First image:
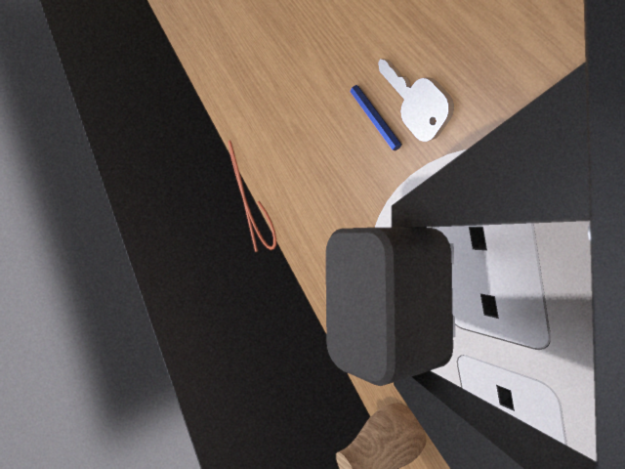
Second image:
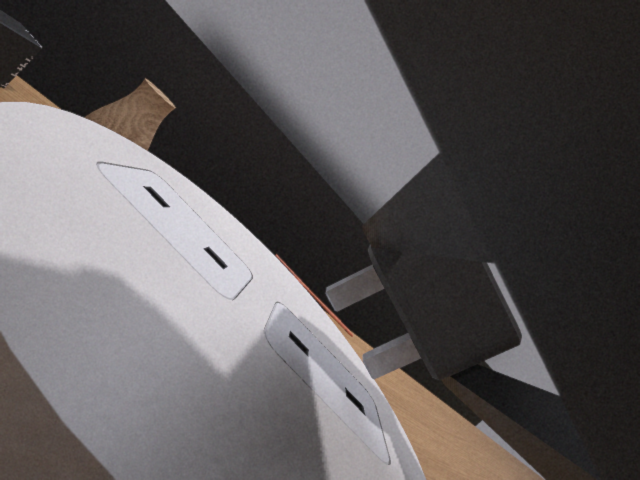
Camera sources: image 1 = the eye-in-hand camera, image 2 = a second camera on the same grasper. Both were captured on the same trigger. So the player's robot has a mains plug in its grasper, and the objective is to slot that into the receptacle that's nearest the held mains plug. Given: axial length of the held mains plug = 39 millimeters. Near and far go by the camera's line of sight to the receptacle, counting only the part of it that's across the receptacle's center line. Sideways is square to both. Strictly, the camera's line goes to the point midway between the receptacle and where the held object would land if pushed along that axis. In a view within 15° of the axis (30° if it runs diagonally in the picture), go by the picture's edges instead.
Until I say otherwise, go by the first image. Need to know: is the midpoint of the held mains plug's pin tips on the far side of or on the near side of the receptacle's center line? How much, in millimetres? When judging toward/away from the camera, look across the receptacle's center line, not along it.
5 mm to the far side
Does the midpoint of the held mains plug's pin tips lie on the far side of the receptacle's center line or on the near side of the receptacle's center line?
far side
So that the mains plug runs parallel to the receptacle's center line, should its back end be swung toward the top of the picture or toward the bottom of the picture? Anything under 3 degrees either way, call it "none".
down
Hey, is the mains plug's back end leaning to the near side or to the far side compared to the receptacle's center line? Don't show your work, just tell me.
near side
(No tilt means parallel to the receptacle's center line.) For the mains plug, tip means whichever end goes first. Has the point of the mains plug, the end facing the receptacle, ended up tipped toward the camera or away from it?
Away from it
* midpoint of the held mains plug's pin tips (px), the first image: (449, 289)
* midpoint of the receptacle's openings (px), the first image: (483, 272)
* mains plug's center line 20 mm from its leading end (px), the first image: (405, 295)
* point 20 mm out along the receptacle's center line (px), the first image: (440, 294)
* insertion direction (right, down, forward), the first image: [0.84, -0.26, 0.48]
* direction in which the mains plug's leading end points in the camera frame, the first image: [0.83, 0.00, 0.56]
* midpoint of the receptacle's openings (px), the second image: (327, 372)
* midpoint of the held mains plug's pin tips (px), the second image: (348, 334)
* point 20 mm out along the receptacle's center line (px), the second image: (382, 322)
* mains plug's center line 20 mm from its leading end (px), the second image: (414, 302)
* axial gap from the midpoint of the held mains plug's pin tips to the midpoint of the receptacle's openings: 11 mm
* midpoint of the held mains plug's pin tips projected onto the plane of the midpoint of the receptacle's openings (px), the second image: (321, 359)
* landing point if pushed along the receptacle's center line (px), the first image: (471, 278)
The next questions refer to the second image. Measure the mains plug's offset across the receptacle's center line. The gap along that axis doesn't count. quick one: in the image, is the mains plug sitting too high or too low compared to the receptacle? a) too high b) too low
a
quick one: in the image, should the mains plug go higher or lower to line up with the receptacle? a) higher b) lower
b
